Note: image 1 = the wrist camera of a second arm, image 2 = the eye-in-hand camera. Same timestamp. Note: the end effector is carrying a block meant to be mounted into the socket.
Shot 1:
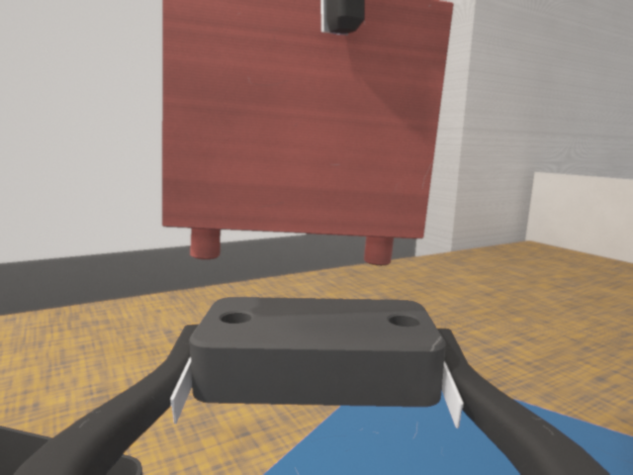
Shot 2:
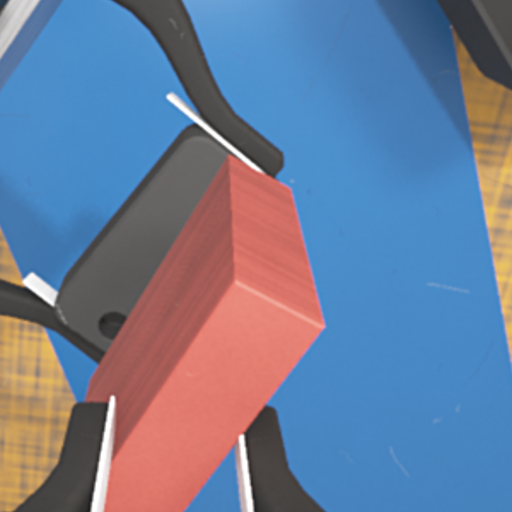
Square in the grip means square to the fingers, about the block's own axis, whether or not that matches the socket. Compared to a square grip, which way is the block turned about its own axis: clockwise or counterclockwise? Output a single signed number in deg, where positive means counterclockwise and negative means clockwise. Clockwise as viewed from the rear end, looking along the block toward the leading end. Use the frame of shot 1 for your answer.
-28
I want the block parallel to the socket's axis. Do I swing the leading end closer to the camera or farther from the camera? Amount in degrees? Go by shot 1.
Farther, 1°
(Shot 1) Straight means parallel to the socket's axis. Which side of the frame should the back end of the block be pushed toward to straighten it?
Left
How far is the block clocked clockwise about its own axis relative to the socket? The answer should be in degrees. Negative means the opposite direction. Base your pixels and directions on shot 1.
-9
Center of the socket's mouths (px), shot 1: [320, 318]
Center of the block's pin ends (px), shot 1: [293, 259]
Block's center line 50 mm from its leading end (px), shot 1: [306, 63]
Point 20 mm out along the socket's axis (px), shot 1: [321, 248]
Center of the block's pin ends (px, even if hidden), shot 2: [185, 271]
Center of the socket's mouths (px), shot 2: [167, 265]
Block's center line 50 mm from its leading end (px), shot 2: [175, 398]
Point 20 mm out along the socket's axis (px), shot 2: [164, 298]
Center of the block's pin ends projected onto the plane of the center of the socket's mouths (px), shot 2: [186, 245]
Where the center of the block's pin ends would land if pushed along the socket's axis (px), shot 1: [293, 317]
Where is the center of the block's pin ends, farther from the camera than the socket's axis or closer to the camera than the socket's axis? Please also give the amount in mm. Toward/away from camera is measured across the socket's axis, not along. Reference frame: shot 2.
Closer, 5.8 mm
